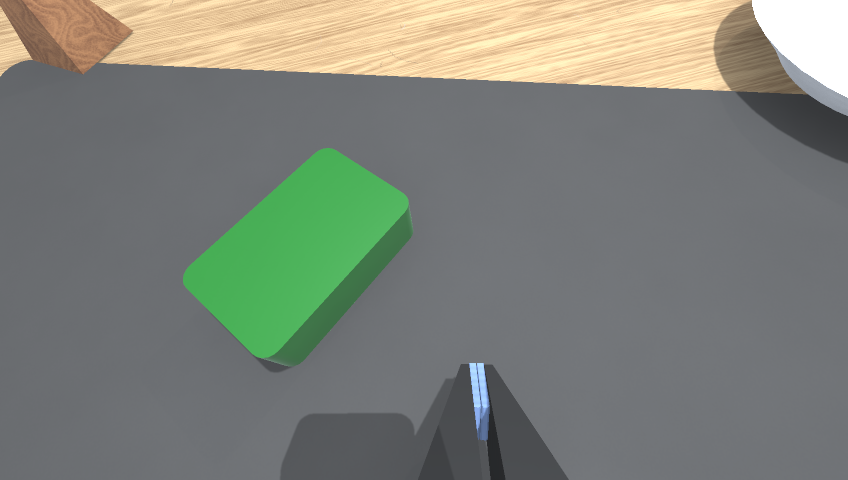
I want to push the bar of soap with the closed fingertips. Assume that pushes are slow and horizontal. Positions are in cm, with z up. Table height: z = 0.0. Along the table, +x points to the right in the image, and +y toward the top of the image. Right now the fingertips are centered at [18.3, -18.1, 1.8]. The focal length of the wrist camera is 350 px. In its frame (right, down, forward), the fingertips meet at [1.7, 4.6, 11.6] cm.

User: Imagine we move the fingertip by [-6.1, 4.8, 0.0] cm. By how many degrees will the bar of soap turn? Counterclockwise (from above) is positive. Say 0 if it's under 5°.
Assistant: 0

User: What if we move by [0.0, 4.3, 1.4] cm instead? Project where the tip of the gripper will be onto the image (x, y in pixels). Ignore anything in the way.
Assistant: [470, 243]

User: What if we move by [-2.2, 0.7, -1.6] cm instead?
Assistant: [413, 362]
